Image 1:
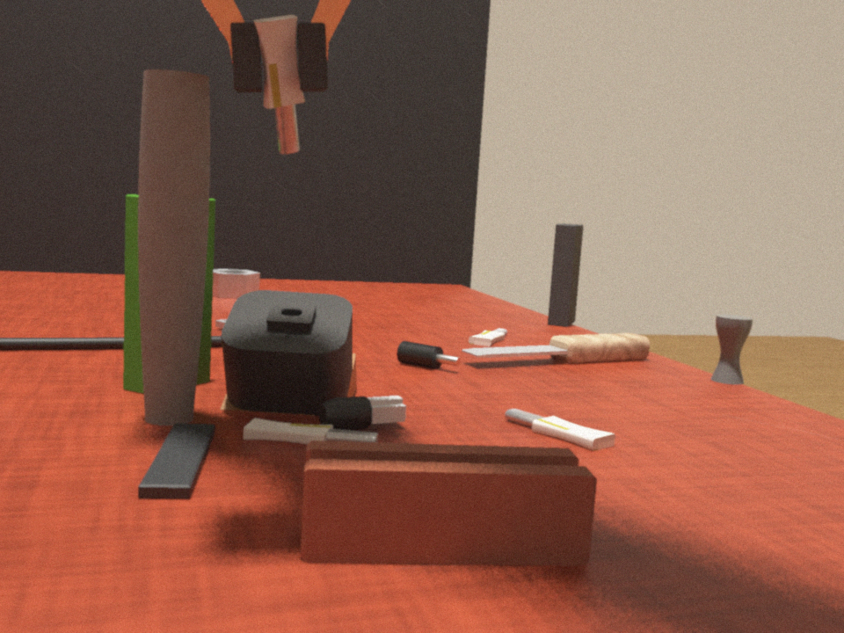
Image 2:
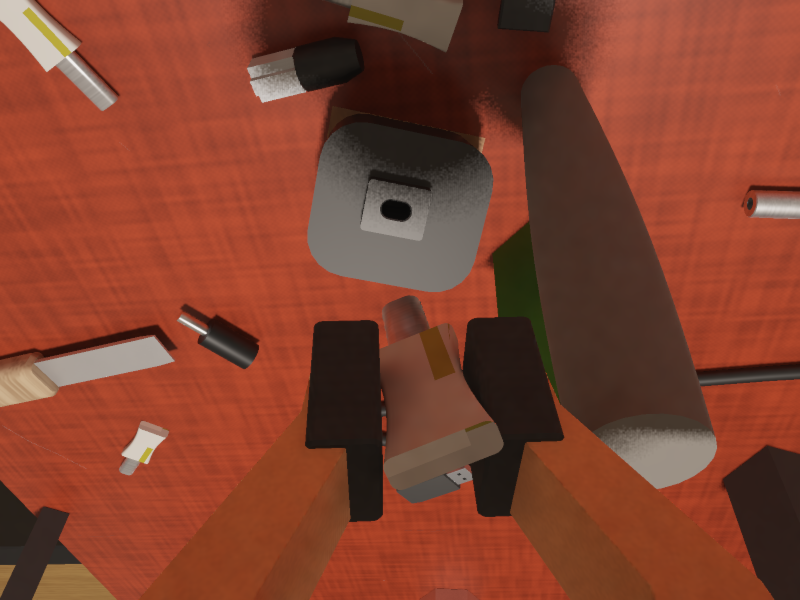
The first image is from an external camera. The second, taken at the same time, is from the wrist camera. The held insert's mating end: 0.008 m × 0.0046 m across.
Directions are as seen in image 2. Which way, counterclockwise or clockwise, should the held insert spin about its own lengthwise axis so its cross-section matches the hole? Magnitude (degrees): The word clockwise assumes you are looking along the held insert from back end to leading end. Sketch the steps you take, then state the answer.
Across its leading end, its midline runs from (382, 316) to (420, 301)
Matched to the hole, that would run from (381, 305) to (420, 311)
So it's rolled about 33° counterclockwise
Final answer: clockwise, 33°
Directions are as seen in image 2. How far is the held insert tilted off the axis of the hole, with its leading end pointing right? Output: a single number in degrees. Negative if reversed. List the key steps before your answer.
Leading end at (401, 308)
30 mm back along its center line: (422, 382)
If it were straight, that would be at (410, 378)
The difference has a component of 12.2 px right
At about 6.55 px/mm, that's 12.2 / 6.55 = 1.9 mm
Its back end leans asin(1.9 / 30) = 4° that way, so its leading end points left
Final answer: -4
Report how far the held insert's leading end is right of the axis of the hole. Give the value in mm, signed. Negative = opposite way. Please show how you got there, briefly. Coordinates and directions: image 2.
Leading end at (401, 308), hole at (396, 210)
Gap along the axis ≈ 70.2 mm
Pushed straight in, it lands at (390, 224)
Its miss has a component of 5.8 px left
Scale that way ≈ 3.41 px/mm
Offset = 5.8 / 3.41 = 1.7 mm
Final answer: -1.7
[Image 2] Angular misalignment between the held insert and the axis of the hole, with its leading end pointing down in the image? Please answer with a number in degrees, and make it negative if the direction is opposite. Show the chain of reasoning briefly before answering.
Leading end at (401, 308)
30 mm back along its center line: (422, 382)
If it were straight, that would be at (410, 378)
The difference has a component of 4.4 px down in the image
At about 5.9 px/mm, that's 4.4 / 5.9 = 0.7 mm
Its back end leans asin(0.7 / 30) = 1° that way, so its leading end points up in the image
Final answer: -1
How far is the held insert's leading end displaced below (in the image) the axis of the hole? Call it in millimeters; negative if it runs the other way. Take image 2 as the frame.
4.1
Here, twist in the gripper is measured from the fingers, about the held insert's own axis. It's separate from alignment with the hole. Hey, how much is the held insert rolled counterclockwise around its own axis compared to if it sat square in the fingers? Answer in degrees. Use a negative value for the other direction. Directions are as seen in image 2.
21
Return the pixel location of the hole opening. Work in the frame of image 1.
(291, 312)
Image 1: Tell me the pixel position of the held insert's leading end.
(289, 151)
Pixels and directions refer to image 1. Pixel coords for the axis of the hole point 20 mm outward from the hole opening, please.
(289, 270)
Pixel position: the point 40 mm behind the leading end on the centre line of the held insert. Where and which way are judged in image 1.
(278, 45)
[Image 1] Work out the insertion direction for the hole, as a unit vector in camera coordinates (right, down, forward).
[-0.05, 0.84, 0.53]
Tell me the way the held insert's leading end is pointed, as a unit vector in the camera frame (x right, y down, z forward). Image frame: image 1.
[0.02, 0.85, 0.52]
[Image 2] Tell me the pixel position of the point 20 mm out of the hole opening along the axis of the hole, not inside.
(399, 226)
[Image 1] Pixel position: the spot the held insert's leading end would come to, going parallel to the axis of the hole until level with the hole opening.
(295, 306)
